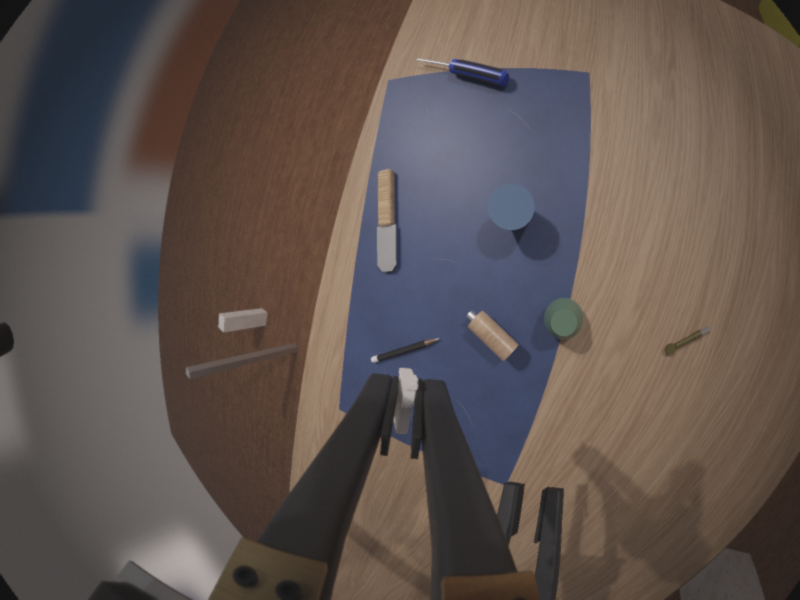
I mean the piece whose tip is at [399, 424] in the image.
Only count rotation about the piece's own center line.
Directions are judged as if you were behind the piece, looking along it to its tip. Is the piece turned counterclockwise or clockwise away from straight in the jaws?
Counterclockwise
